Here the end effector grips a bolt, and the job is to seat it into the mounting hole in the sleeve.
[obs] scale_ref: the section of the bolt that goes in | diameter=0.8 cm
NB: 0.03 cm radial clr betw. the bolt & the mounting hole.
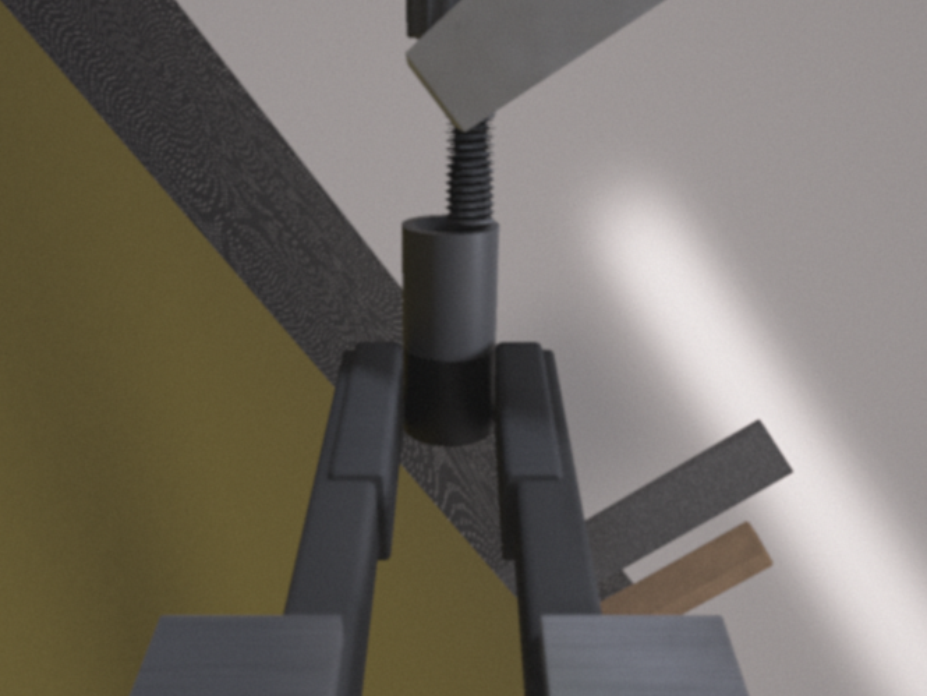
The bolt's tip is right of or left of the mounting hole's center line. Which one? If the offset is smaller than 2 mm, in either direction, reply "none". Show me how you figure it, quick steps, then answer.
Tip at (469, 222), mounting hole at (450, 224)
Gap along the axis ≈ 0.4 mm
Pushed straight in, it lands at (469, 224)
Its miss has a component of 19.3 px right
Scale that way ≈ 6.32 px/mm
Offset = 19.3 / 6.32 = 3.1 mm
So: right

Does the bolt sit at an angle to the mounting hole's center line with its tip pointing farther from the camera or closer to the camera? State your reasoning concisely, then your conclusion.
If it were straight, the bolt would be seen about 78° from end-on
It's seen about 83° from end-on
Its tail end leans 83 - 78 = 5° farther from the camera, so its tip points closer to the camera
So: closer
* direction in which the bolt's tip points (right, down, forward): [0.00, 0.96, 0.27]
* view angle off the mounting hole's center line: 78 degrees
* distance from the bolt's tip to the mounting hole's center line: 3.1 mm
